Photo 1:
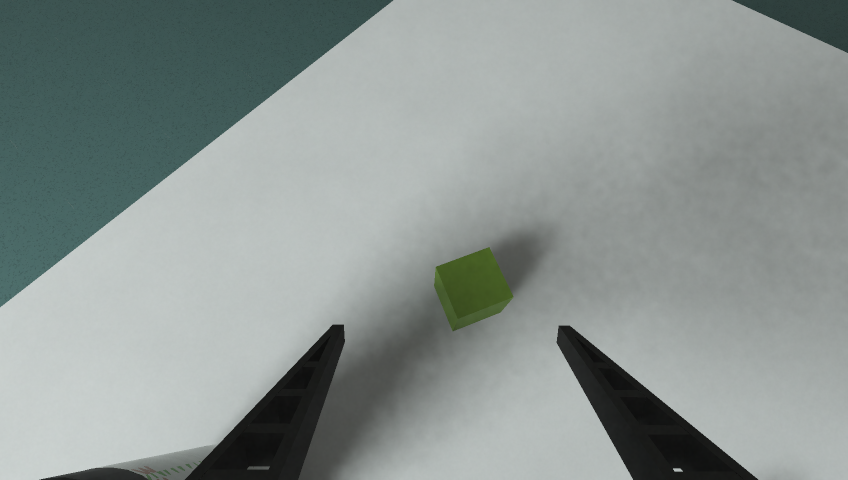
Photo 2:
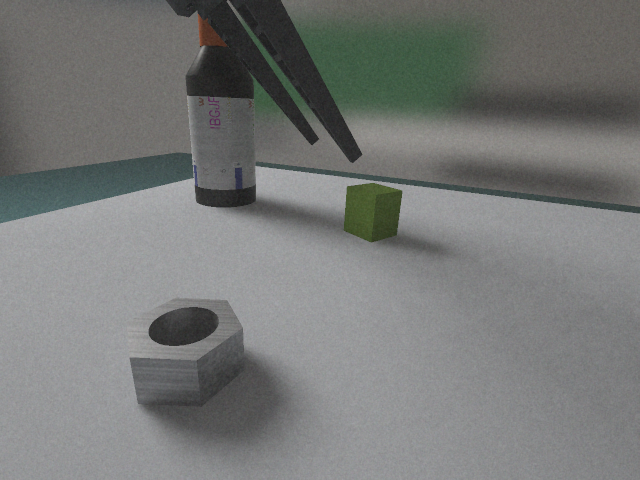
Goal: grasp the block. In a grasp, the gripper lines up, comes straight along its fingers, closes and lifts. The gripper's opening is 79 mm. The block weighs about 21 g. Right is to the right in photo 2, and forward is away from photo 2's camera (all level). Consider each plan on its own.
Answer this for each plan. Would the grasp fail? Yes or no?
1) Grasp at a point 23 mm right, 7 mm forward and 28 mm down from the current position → No
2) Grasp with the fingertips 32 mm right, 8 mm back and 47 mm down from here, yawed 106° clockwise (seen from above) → No
